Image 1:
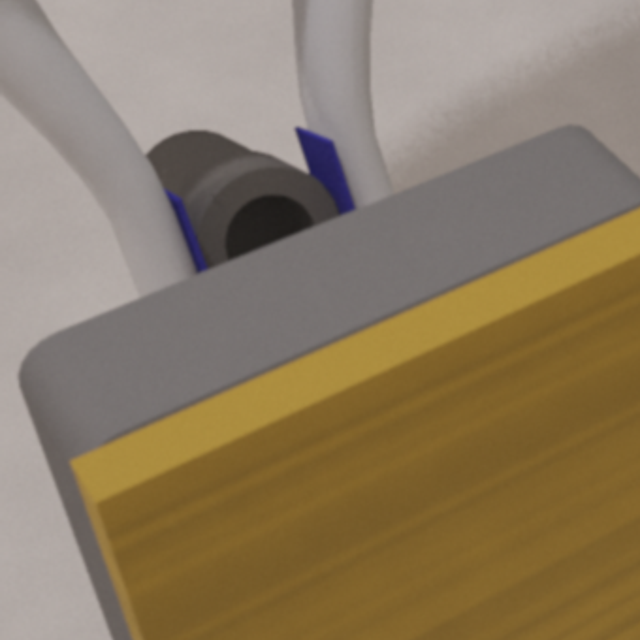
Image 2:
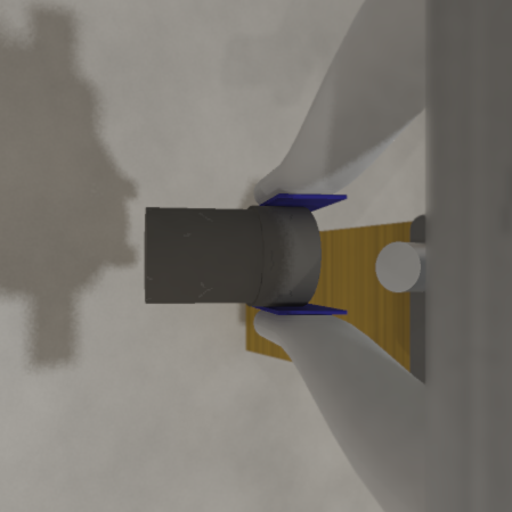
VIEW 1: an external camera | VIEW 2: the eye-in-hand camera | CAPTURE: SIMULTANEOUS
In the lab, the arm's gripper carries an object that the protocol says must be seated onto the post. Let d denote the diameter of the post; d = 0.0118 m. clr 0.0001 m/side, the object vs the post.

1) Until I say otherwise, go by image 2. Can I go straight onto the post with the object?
No. Tilt the object's back end 22° toward the viewer, pivoting on its leading end. Move the object 1.9 mm toward the bottom of the picture and 0.9 mm away from the viewer. Then guide it straight on.
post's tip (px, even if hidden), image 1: (371, 389)
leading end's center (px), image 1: (271, 240)
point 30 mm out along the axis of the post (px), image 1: (260, 252)
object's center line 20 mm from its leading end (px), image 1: (220, 208)
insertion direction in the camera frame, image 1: [0.60, 0.56, -0.57]
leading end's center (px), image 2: (301, 256)
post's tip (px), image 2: (397, 267)
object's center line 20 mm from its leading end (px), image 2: (201, 256)
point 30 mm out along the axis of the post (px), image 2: (299, 266)
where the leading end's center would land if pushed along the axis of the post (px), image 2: (400, 259)
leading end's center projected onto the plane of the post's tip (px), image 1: (384, 377)

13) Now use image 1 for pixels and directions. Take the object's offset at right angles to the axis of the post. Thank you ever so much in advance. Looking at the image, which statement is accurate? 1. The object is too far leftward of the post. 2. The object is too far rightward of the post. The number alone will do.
2

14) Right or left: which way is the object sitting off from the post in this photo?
right
